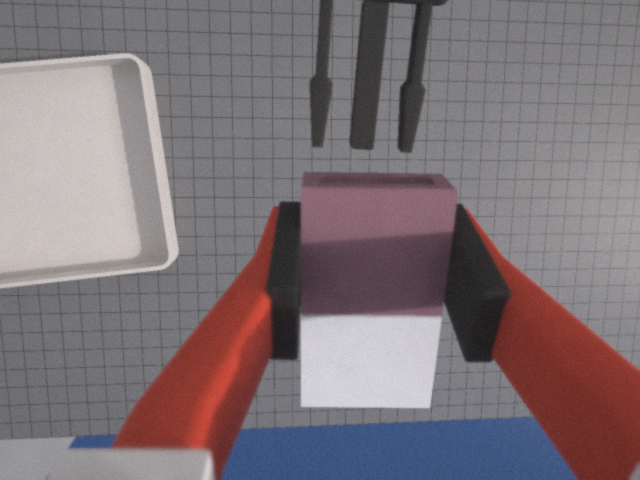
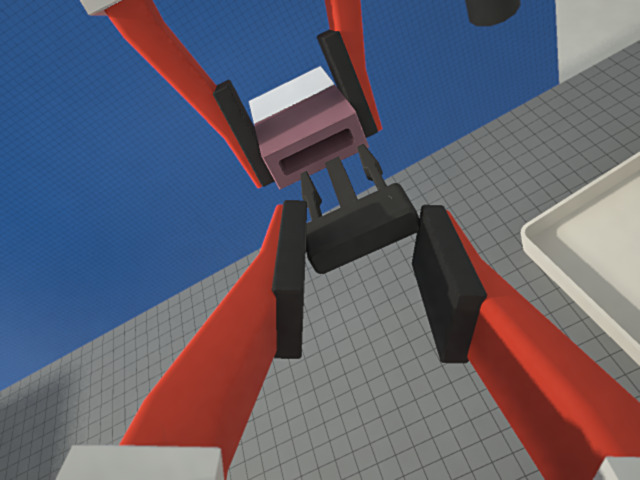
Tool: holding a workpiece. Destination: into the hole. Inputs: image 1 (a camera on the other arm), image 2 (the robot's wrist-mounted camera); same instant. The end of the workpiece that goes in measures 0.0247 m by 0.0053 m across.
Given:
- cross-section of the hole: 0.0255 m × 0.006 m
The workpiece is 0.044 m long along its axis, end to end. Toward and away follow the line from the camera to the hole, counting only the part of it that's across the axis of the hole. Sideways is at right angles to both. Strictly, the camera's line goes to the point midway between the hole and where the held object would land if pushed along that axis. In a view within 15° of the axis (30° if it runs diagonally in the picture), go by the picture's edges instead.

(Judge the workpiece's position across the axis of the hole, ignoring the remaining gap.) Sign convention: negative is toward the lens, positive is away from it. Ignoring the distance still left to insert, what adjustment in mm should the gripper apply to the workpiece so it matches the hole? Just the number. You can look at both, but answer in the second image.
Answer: -4
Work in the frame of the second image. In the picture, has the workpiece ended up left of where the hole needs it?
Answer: No
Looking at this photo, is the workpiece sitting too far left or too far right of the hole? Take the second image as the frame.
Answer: It's sitting too far right.
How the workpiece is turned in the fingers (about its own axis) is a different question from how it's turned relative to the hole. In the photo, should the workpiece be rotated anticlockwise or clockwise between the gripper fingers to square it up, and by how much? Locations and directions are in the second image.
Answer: It should be rotated 26.5° clockwise between the fingers.
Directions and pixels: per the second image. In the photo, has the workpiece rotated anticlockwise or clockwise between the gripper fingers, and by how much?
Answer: It has rotated 26.5° anticlockwise between the fingers.
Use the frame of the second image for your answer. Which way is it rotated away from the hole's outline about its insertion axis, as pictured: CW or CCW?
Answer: CCW
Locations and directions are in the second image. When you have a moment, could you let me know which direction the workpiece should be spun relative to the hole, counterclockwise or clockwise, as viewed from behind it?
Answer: Clockwise
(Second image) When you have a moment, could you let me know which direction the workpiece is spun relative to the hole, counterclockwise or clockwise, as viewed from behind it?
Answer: Counterclockwise
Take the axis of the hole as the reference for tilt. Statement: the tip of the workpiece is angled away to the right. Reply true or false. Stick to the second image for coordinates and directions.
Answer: true
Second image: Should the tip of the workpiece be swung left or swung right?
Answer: It should be swung left.
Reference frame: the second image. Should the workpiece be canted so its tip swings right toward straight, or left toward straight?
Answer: Left
